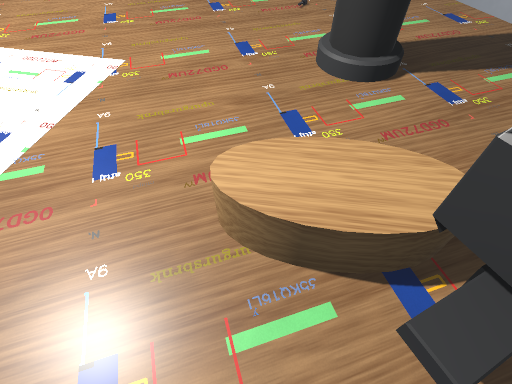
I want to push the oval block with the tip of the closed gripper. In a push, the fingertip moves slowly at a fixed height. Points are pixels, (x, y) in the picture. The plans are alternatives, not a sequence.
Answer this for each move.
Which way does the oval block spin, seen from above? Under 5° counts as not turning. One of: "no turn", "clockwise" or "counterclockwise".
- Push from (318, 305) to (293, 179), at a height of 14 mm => clockwise
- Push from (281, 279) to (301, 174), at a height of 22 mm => clockwise
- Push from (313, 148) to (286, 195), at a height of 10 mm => counterclockwise
